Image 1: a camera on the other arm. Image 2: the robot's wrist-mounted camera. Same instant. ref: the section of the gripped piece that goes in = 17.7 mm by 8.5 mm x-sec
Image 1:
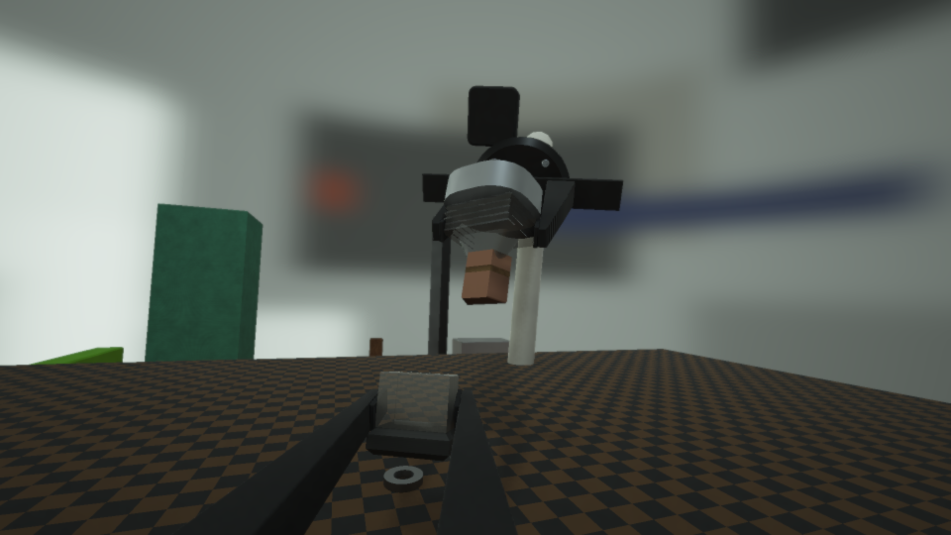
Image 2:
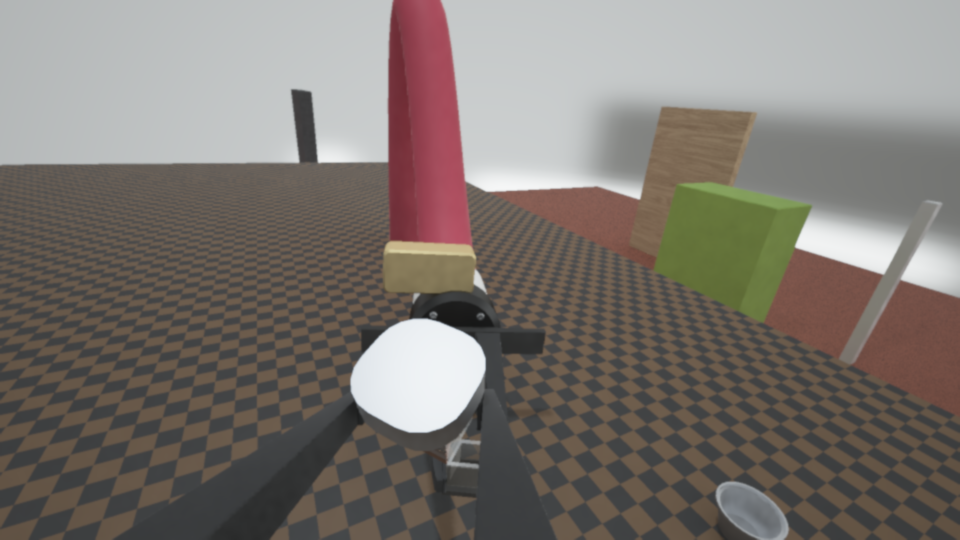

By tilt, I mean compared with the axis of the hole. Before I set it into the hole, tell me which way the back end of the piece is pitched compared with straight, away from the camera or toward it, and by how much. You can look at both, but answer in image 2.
Toward the camera by 7°

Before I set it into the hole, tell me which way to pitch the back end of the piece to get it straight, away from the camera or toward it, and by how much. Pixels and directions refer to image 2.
Away from the camera by 7°

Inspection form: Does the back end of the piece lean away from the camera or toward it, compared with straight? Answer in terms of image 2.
The back end leans 7° toward the camera.

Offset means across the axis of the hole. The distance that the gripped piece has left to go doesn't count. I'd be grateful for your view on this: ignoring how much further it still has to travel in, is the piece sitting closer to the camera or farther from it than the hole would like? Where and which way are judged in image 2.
closer

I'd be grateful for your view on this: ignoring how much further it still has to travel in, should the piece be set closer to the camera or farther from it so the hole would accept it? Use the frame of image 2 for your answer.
farther

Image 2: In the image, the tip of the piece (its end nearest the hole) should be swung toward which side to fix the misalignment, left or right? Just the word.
left

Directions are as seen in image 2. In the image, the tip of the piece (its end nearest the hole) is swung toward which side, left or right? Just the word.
right

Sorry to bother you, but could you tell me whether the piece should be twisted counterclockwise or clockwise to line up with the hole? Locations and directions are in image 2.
Counterclockwise

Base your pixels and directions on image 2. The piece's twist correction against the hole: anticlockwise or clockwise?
The twist correction is anticlockwise.

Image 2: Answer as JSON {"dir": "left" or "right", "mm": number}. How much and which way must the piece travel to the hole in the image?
{"dir": "right", "mm": 17}
